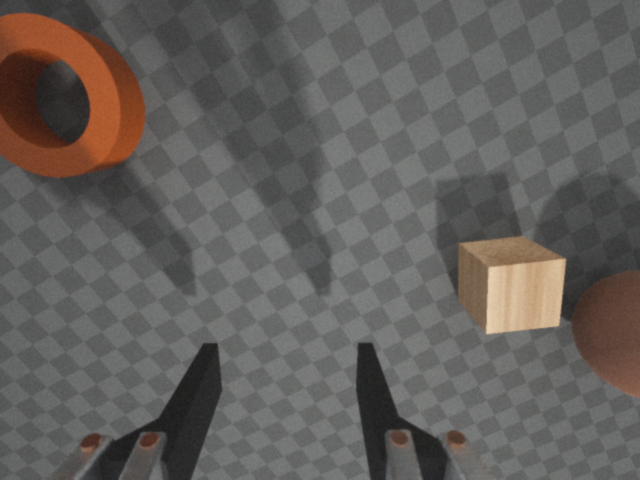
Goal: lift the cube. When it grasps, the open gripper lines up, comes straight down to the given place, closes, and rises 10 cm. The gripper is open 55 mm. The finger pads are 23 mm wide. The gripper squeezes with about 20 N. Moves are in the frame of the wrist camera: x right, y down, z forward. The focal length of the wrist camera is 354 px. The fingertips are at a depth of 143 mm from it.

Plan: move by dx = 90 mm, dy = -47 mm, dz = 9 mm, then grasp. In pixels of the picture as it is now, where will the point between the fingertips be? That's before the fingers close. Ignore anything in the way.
(500, 249)

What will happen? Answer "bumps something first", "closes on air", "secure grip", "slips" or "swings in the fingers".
secure grip

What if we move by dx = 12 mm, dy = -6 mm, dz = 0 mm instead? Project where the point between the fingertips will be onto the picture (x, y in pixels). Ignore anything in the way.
(319, 352)

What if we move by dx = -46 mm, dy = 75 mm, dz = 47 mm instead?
(211, 475)
